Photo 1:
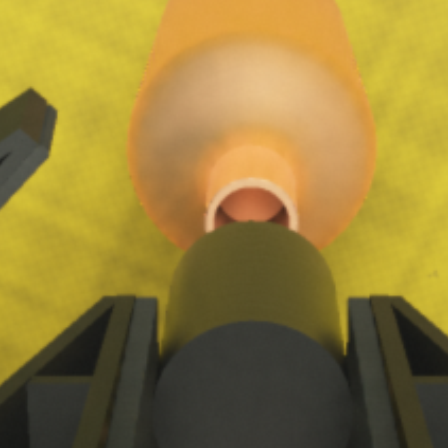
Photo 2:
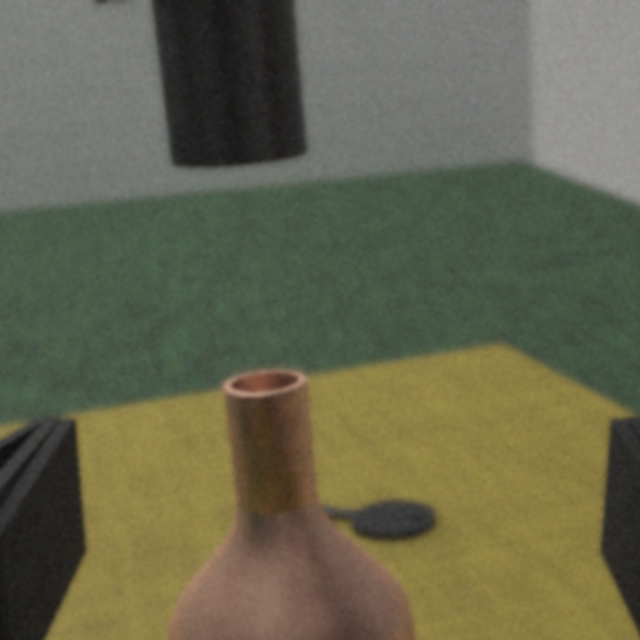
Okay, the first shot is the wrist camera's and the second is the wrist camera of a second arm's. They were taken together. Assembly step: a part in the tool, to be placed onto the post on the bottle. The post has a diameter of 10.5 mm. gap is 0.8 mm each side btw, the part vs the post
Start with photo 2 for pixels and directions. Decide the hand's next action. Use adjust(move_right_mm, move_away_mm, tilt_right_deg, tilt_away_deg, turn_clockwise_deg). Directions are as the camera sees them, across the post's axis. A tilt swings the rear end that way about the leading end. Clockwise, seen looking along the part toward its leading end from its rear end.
adjust(0.1, -0.3, 0, 0, 0)
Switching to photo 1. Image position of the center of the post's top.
x=251, y=223
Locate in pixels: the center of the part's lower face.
x=252, y=299
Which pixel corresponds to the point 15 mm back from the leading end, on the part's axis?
x=252, y=354
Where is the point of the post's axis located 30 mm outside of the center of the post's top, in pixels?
x=251, y=312
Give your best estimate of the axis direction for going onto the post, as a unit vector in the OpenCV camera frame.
[0.00, -0.33, 0.94]
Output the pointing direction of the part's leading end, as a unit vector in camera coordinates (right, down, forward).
[0.00, -0.33, 0.94]
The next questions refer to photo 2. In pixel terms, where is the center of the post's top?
x=264, y=381
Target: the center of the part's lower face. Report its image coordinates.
x=239, y=159
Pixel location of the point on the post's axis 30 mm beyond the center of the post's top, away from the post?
x=238, y=134
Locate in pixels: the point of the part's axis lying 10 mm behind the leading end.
x=230, y=70
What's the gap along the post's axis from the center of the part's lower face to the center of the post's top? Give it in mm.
27.2 mm
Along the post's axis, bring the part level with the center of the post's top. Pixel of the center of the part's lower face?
x=263, y=381
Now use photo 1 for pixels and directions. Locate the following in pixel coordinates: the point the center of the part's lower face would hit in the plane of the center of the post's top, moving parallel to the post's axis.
x=252, y=220
